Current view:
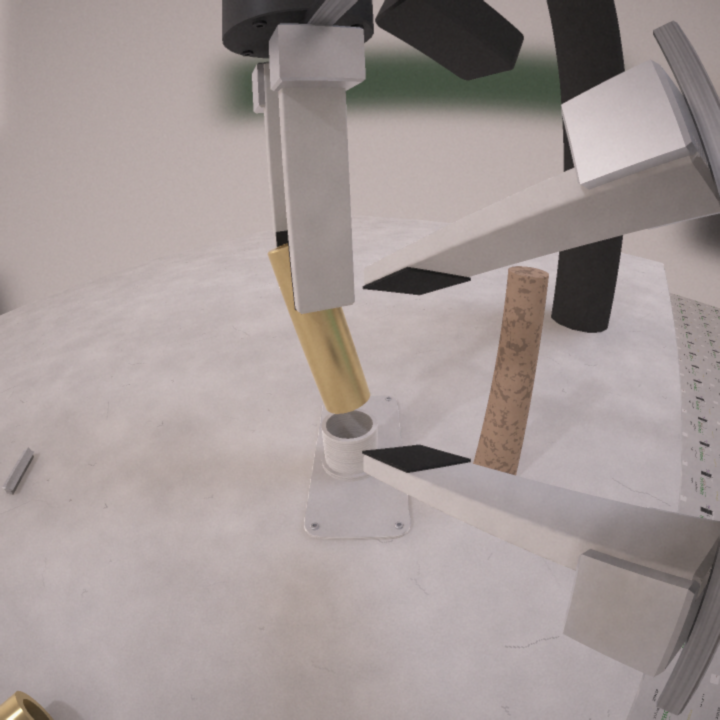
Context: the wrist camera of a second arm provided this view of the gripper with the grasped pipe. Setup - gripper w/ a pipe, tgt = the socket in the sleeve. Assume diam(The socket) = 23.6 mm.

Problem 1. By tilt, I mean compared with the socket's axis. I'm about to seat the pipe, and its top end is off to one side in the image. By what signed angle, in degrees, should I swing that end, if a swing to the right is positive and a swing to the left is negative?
14°
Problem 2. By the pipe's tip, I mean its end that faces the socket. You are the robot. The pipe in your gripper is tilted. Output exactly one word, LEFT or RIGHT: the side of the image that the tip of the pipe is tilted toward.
RIGHT
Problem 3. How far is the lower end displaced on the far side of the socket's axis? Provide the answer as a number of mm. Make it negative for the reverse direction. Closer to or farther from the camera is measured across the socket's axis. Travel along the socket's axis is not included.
0.0
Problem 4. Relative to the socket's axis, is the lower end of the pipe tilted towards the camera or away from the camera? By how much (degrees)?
4° towards
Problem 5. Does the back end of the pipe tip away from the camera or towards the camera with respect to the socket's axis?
Away
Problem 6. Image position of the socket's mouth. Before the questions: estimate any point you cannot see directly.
(349, 423)
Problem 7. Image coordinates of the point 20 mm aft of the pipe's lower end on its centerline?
(334, 363)
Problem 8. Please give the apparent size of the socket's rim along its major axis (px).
47
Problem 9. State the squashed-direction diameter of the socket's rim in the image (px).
28
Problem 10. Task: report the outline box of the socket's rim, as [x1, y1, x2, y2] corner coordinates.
[325, 410, 372, 438]
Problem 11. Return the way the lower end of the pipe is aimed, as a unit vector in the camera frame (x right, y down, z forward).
[0.29, 0.87, 0.40]
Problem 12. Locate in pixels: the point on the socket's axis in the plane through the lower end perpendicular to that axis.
(347, 400)
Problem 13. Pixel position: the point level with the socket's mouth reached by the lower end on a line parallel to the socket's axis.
(349, 423)
